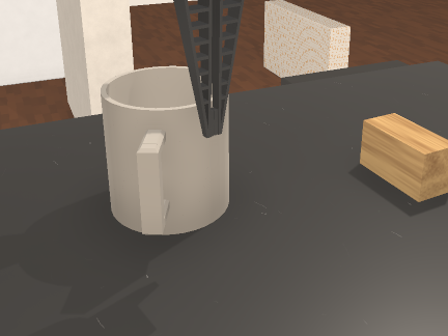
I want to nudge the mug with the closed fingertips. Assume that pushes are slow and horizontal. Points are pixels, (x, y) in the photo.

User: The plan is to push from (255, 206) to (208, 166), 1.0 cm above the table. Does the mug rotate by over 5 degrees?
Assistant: Yes.
